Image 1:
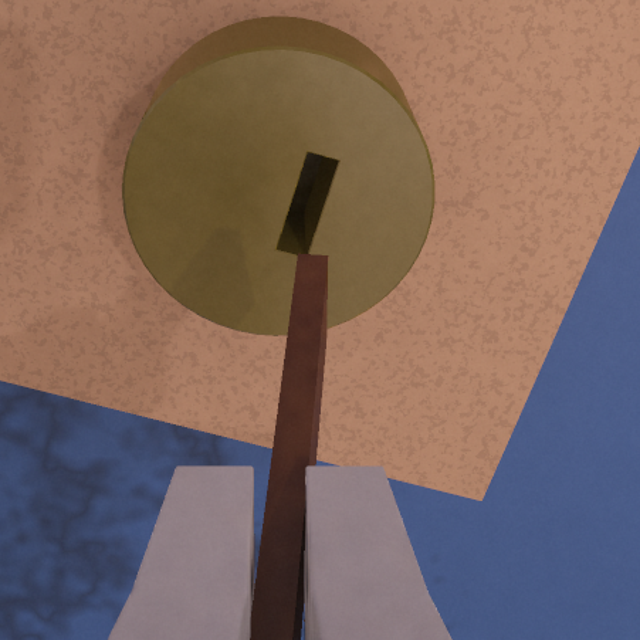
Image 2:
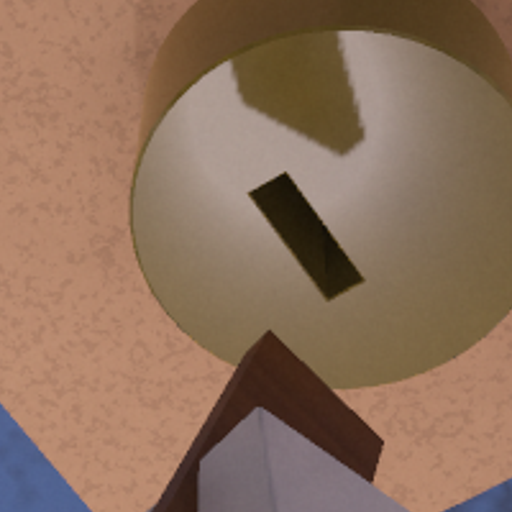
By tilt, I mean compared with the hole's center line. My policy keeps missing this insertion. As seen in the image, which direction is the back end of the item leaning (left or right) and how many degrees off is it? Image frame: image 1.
Left, 7 degrees
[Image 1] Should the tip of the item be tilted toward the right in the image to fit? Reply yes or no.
no
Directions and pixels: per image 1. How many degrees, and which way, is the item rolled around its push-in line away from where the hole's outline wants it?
16° counterclockwise.
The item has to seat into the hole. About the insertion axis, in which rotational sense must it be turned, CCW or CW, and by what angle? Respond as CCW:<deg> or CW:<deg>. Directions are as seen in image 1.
CW:16
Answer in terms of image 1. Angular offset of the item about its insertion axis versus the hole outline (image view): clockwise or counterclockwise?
counterclockwise
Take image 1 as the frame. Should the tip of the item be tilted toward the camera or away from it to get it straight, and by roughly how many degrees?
Away from the camera, 19°
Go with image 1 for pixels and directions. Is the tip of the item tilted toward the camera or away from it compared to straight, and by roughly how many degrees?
Toward the camera, 19°
